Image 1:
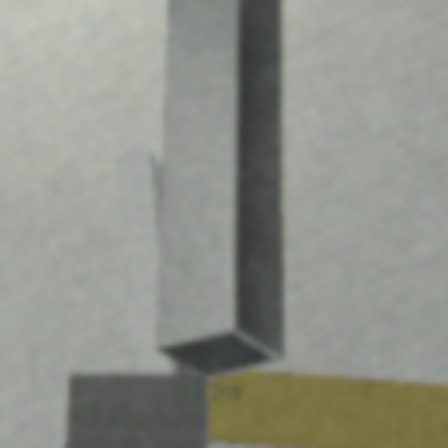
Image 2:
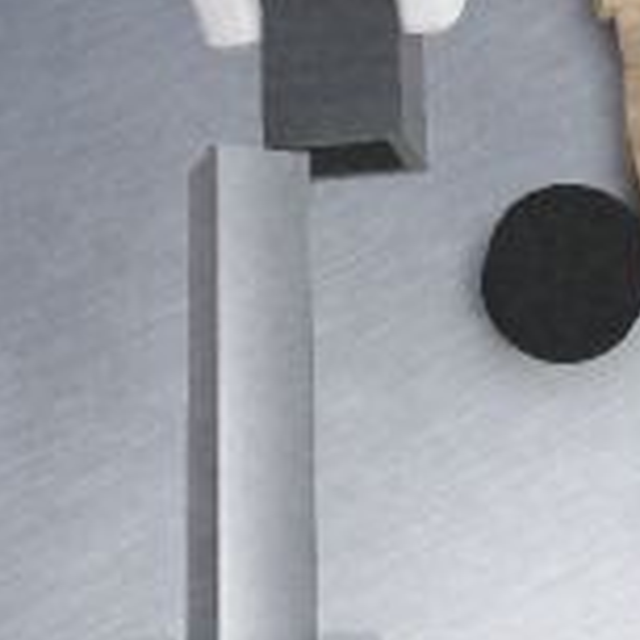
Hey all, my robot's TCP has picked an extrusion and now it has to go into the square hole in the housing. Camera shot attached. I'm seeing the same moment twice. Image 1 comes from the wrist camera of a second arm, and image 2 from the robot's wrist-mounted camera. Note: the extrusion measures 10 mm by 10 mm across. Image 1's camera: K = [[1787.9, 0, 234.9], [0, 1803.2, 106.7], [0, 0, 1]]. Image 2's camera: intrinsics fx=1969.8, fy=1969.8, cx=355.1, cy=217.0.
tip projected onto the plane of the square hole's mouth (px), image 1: (220, 372)
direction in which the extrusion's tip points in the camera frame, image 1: [-0.01, 0.87, -0.50]

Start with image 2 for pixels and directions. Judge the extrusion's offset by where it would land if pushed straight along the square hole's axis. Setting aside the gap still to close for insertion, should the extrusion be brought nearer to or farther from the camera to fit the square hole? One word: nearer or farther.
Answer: farther

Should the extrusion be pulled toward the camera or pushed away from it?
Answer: pushed
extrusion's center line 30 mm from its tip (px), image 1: (224, 101)
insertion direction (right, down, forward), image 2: [-0.03, -0.96, 0.26]
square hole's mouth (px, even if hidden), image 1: (141, 401)
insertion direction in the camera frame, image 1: [-0.01, 0.85, -0.53]
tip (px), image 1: (220, 354)
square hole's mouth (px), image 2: (347, 159)

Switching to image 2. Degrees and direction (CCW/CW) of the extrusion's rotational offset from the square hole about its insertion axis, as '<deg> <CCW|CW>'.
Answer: 33 CW

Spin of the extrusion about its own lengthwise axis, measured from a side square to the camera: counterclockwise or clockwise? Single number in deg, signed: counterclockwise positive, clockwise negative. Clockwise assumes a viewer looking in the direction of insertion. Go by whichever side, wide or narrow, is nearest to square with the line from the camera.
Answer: -18
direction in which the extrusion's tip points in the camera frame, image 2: [-0.02, -0.96, 0.29]
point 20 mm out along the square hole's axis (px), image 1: (147, 233)
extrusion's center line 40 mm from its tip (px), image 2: (251, 570)
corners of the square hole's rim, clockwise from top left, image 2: (285, 149), (387, 139), (407, 168), (309, 177)

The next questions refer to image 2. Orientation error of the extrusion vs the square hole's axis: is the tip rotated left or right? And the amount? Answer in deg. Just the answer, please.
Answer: right, 1 degree
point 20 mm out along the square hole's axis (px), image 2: (353, 351)
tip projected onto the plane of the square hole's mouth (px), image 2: (248, 145)
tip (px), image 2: (248, 164)

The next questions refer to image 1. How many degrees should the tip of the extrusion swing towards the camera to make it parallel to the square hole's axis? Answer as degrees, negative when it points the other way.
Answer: 2

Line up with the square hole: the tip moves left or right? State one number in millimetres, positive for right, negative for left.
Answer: -8.1
